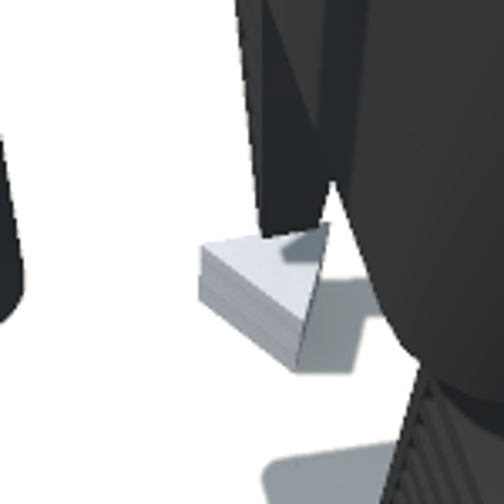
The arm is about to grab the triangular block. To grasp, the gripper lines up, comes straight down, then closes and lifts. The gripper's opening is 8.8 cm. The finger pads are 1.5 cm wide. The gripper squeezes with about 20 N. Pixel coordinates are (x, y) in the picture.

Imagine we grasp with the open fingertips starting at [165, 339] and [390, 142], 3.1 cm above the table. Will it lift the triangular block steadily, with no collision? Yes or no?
No
